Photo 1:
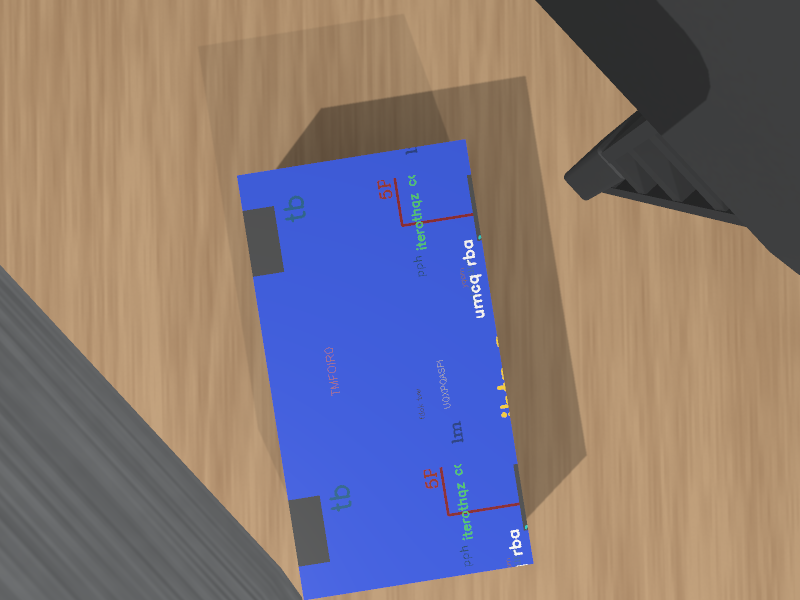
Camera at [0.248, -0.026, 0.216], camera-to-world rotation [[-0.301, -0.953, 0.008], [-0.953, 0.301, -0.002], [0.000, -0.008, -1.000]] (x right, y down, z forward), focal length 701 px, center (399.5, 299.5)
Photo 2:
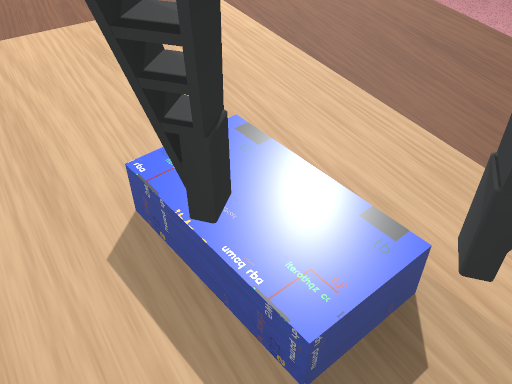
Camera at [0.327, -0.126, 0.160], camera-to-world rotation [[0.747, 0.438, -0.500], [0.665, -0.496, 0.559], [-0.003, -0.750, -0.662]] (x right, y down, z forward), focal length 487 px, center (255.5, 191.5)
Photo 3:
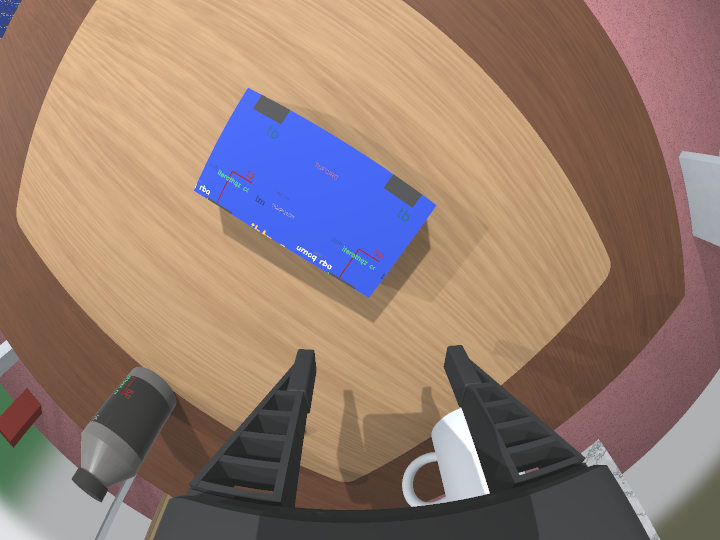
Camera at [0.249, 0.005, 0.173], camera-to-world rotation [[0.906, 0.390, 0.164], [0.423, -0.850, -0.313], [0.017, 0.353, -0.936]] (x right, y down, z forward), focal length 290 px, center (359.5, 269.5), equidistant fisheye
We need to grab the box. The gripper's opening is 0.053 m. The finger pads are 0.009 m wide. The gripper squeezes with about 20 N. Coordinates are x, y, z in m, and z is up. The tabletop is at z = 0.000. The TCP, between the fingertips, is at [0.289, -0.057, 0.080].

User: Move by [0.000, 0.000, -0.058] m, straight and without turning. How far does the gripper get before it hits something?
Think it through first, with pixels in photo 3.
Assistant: Path of the gripper's tip: [381, 360] to [373, 297]
Height above the table: 0.080 m to 0.023 m
Nothing is in the way.
Answer: All the way

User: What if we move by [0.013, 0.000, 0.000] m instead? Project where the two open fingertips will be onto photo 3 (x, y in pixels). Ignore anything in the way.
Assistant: [344, 370] and [467, 364]

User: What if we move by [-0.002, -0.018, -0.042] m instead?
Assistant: [310, 335] and [405, 334]
